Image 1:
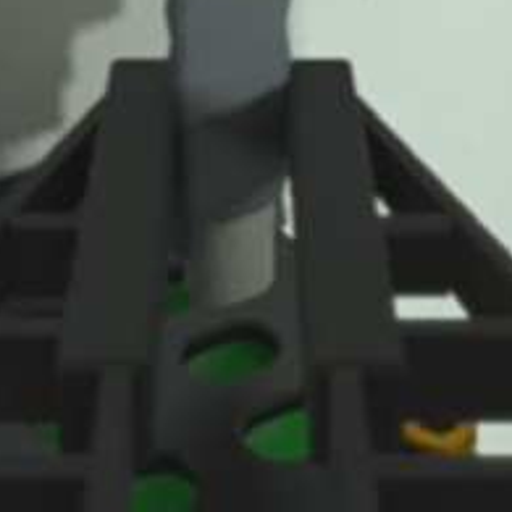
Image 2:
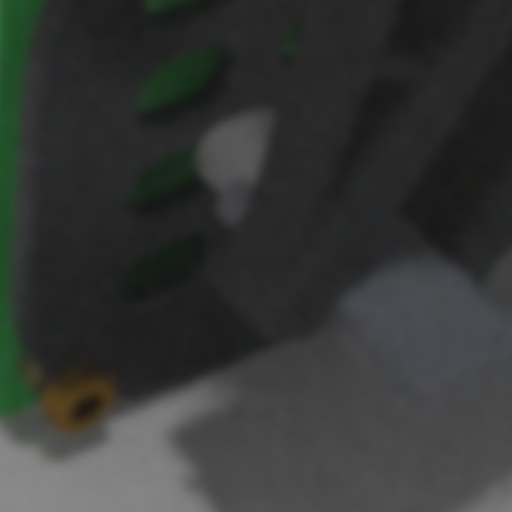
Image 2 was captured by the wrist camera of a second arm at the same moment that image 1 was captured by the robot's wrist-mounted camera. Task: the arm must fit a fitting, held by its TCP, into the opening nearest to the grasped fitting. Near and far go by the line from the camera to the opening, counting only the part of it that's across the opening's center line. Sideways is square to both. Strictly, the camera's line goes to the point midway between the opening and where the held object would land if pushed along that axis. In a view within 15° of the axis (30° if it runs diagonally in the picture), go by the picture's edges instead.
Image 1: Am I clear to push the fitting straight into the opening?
Yes. It's lined up and straight, so slide it straight in.
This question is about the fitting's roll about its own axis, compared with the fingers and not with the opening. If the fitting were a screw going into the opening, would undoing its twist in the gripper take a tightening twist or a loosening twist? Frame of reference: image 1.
It would take a tightening twist of 31 degrees.
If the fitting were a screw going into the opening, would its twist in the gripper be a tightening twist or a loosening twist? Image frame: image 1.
It would be a loosening twist of 31 degrees.
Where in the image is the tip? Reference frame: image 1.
(229, 283)
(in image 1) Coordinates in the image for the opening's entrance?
(230, 349)
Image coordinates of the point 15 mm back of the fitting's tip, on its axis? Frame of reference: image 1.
(229, 128)
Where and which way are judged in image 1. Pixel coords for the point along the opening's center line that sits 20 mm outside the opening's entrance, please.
(230, 146)
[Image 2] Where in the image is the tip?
(236, 139)
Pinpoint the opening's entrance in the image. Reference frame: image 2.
(187, 88)
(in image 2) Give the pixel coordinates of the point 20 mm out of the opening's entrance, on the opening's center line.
(343, 245)
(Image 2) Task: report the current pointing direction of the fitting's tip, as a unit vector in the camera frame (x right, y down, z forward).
[-0.47, -0.59, 0.65]
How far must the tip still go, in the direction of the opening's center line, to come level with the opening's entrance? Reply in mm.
6.6 mm
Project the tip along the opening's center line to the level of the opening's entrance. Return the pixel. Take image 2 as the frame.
(187, 89)
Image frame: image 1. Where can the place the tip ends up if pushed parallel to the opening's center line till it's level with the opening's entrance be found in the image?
(229, 348)
